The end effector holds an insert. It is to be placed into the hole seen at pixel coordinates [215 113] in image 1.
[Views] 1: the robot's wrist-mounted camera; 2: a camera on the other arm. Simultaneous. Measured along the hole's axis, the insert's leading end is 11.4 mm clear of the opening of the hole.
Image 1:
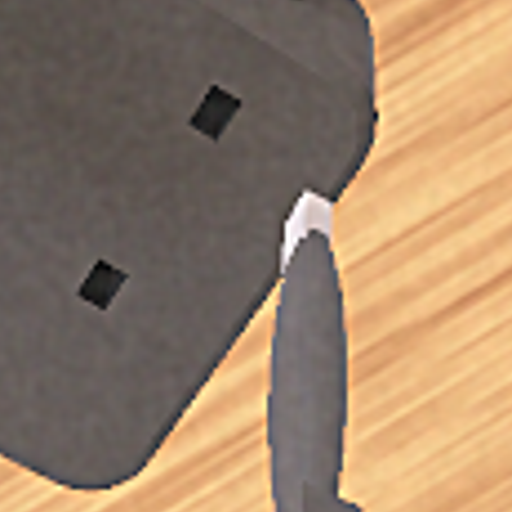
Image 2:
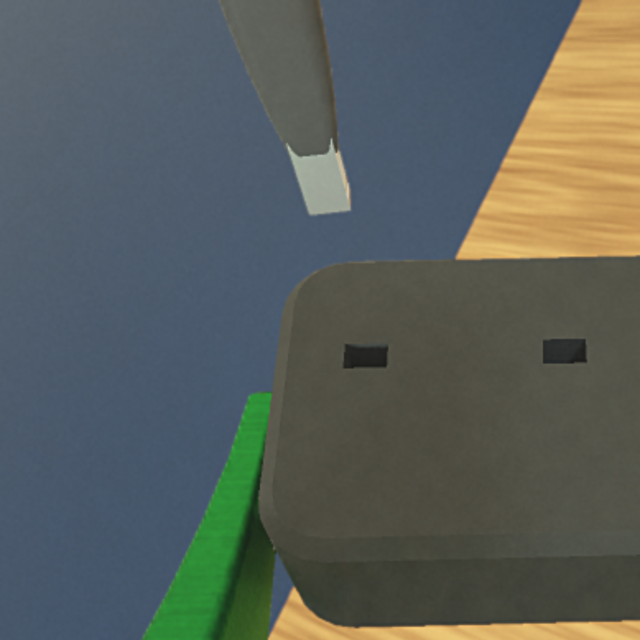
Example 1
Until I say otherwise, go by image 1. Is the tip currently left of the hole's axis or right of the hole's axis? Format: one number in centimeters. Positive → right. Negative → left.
0.7
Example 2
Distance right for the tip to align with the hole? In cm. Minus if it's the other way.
-0.7
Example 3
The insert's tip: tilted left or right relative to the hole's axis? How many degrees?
0 deg
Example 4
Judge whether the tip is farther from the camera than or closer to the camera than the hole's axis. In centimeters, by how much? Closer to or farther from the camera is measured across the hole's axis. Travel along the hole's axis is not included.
farther, 0.2 cm
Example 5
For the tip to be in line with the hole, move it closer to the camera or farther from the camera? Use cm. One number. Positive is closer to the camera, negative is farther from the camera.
0.2
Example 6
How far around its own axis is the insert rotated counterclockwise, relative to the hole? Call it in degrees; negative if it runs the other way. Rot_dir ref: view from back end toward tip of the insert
6
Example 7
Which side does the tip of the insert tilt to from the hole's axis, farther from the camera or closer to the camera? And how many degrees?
farther, 2 deg
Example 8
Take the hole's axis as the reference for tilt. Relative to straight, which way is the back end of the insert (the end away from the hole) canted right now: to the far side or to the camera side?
Camera side
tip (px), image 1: (308, 214)
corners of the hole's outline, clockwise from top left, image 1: (213, 83), (243, 102), (217, 141), (187, 124)
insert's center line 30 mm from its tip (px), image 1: (307, 425)
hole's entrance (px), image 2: (365, 355)
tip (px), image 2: (329, 203)
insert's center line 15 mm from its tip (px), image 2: (286, 54)
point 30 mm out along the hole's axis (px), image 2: (295, 80)
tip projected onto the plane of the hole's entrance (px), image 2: (352, 291)
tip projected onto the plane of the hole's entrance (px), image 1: (308, 144)
